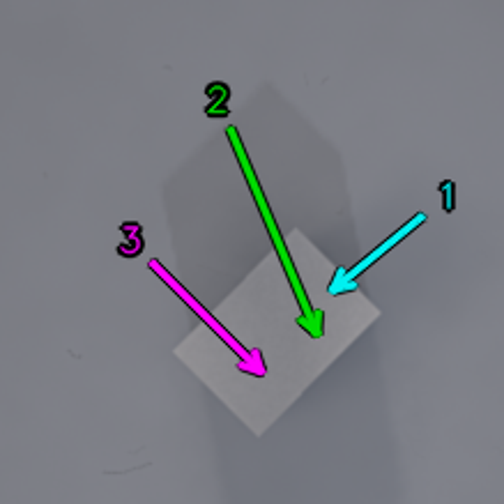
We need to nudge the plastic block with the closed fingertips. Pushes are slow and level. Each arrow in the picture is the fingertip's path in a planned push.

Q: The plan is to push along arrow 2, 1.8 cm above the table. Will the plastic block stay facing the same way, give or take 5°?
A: No.
